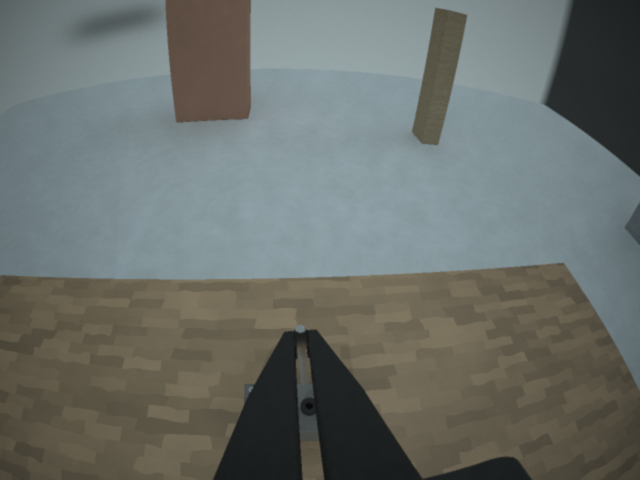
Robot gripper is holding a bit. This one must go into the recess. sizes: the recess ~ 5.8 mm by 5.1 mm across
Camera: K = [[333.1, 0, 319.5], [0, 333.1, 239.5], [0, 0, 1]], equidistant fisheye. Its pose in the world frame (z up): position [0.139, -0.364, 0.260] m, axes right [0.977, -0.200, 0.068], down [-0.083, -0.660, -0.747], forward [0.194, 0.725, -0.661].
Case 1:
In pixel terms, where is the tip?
(304, 382)

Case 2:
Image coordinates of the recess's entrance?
(309, 405)

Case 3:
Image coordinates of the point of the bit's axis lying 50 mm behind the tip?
(300, 329)

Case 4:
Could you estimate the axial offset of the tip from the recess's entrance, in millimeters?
44 mm

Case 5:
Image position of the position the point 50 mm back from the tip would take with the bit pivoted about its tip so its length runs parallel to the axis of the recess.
(307, 338)

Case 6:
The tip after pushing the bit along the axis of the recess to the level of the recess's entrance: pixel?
(302, 407)

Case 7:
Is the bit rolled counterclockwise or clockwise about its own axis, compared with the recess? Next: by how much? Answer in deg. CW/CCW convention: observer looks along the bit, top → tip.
Unclear from this view: probably between 24 deg clockwise and 10 deg counterclockwise. A closer look or another angle would help.

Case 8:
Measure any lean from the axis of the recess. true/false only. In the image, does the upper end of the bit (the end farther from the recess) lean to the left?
true

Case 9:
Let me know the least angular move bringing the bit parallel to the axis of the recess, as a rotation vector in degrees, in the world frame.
[6, 3, 0]

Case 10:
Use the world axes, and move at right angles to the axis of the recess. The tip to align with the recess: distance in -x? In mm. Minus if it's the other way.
-5

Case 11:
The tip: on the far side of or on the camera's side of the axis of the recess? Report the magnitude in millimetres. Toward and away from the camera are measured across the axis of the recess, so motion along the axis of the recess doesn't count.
Camera's side, 2 mm

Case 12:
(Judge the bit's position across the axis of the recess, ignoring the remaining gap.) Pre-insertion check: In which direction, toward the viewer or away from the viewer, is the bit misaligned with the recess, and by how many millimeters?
Toward the viewer, 2 mm

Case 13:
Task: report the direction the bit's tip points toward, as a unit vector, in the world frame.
[0.05, -0.11, -0.99]

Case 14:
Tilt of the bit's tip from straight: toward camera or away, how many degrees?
Toward, 5°

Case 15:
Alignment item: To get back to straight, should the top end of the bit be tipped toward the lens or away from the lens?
The top end should be tipped 5° toward the lens.
